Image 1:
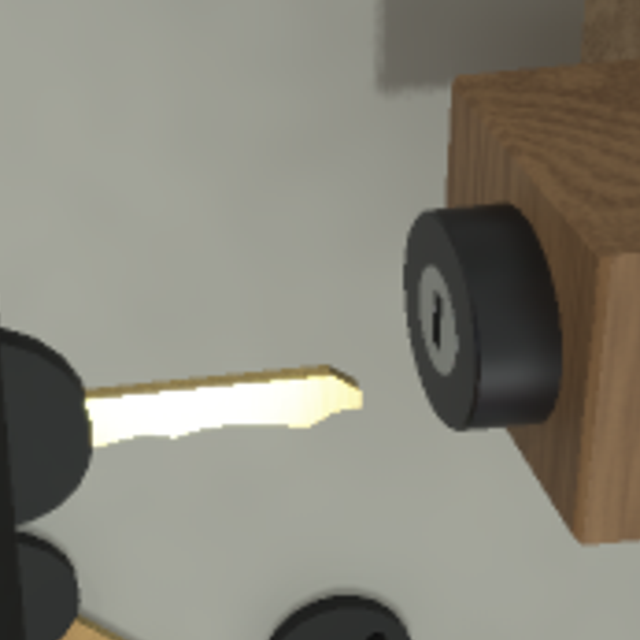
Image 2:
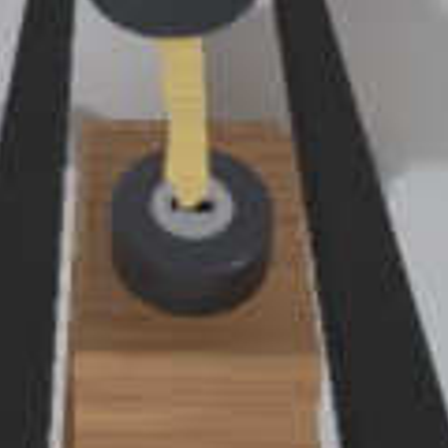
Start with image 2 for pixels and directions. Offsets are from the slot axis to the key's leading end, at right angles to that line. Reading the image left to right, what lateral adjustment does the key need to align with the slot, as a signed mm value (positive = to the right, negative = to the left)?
+1 mm

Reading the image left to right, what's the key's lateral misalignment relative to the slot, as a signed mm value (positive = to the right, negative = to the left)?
-1 mm

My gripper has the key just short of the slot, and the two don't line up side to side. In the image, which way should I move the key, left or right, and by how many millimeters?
Right, 1 mm

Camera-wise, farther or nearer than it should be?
Nearer

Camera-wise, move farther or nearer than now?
Farther

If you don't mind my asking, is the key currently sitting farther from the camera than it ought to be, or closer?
closer

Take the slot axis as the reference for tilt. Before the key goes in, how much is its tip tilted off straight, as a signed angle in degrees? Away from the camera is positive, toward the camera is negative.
-4°

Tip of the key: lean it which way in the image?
Left

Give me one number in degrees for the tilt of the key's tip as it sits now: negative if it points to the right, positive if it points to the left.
-4°

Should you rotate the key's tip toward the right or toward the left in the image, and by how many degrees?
Toward the left, 4°
